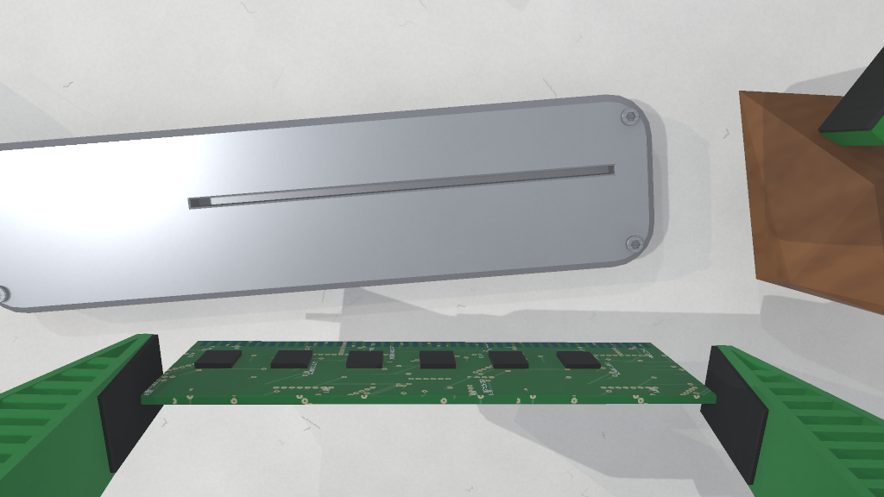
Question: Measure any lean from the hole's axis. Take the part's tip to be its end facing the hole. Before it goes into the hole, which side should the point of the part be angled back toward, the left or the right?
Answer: It should be angled back toward the right.
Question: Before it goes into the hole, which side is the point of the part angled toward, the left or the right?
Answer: It's angled toward the left.
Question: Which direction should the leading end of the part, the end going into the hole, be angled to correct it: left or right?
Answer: right
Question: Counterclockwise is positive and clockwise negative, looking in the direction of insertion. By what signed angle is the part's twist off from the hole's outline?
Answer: -6°
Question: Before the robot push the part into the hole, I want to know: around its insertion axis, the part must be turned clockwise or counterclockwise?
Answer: Counterclockwise
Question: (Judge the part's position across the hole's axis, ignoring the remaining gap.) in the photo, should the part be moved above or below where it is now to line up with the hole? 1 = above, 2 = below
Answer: 1
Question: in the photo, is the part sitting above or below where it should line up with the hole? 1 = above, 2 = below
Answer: 2
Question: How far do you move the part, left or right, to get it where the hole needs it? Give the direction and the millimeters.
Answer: 6.4 mm left
